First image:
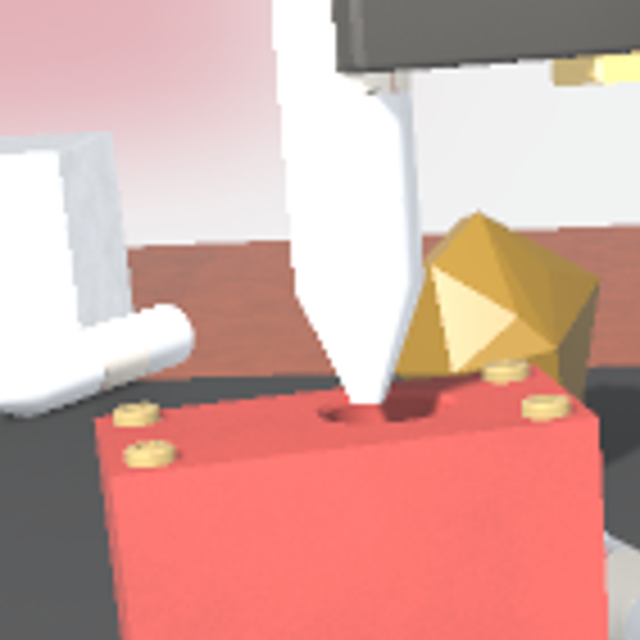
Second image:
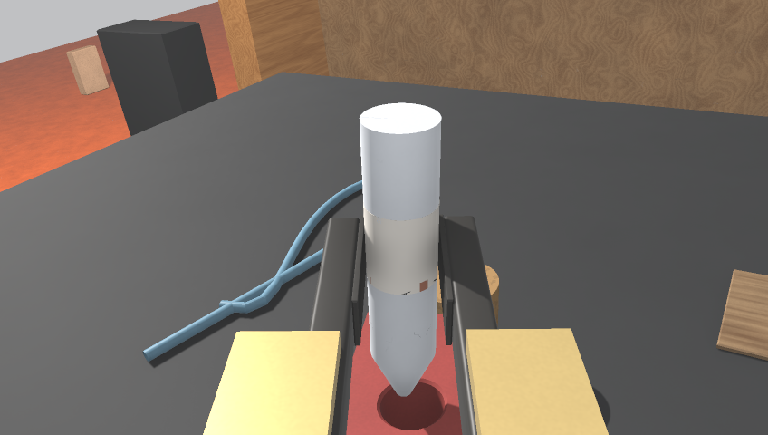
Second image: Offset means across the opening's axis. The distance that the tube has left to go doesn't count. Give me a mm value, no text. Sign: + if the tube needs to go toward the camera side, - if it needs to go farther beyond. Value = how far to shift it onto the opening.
3.3

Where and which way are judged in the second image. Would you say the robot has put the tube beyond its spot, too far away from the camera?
Yes

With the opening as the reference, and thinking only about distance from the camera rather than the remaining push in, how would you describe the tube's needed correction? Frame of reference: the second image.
Closer to the camera

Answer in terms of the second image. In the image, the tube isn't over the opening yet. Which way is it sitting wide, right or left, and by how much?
Left, 1.8 mm

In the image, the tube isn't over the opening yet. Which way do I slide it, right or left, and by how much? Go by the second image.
Right, 1.8 mm

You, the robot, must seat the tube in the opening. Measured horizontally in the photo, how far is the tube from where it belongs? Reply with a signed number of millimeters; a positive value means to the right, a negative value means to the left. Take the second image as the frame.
-1.8 mm

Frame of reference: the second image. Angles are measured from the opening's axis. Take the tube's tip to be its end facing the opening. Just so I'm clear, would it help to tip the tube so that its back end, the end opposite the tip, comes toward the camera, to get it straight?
No

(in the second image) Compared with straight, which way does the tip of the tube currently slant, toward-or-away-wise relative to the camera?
Away from the camera

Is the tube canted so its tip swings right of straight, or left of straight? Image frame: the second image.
Left

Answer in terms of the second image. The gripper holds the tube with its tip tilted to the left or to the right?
The tip is tilted to the left.
